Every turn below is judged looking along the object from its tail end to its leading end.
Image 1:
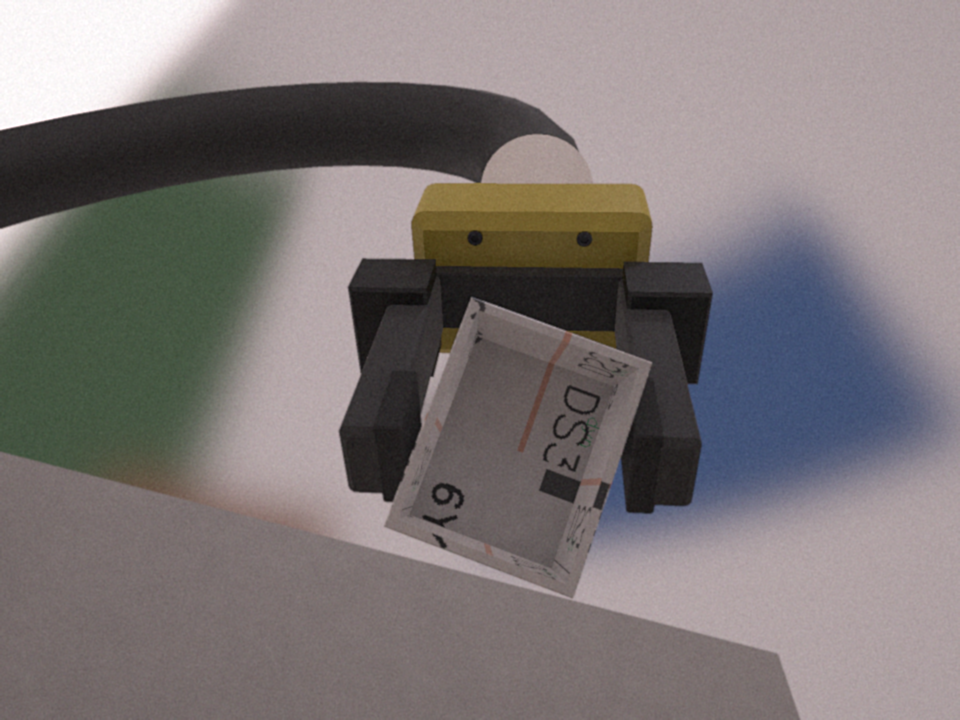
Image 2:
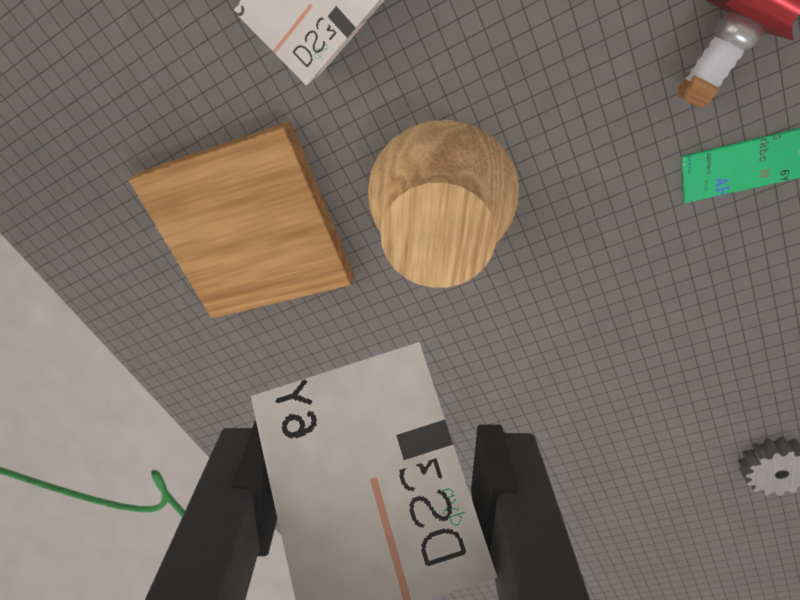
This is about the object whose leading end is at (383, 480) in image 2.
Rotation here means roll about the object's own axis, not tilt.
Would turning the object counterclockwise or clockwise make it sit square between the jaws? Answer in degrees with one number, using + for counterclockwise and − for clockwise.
-18
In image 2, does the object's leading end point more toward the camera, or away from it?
Away
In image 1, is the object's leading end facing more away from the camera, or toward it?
Toward
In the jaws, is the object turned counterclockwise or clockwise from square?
Counterclockwise
